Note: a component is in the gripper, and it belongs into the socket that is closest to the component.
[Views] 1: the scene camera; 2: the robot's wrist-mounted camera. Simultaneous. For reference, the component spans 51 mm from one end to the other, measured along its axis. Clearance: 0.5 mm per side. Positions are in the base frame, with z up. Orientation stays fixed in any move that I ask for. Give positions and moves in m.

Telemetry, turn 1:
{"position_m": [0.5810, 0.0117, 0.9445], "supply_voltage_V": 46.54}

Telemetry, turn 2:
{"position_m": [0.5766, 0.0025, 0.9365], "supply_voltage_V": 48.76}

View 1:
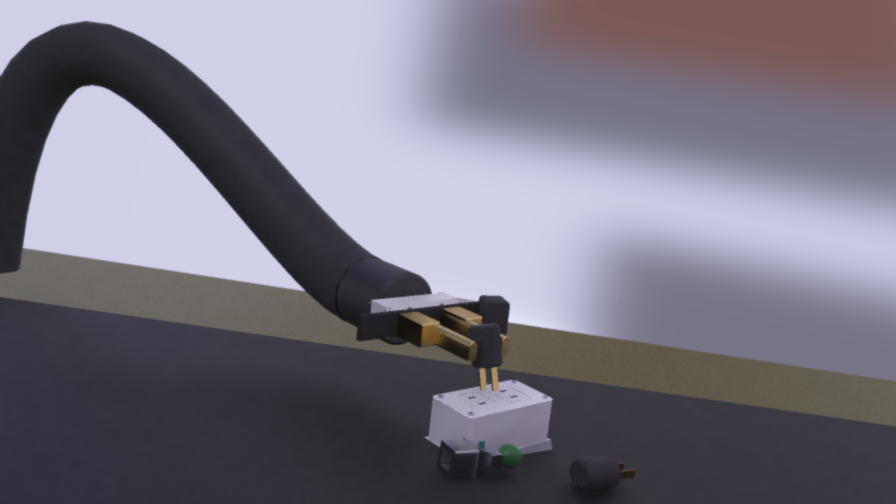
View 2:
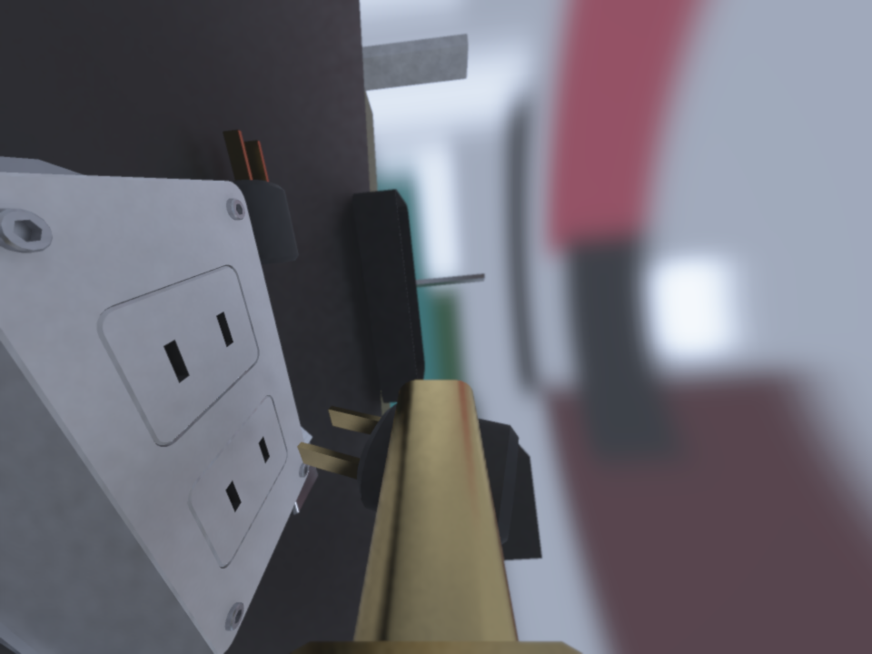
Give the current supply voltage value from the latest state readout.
48.76 V

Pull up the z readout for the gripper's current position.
0.9365 m

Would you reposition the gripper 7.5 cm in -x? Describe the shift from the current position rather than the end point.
[-0.0750, 0.0000, 0.0000]
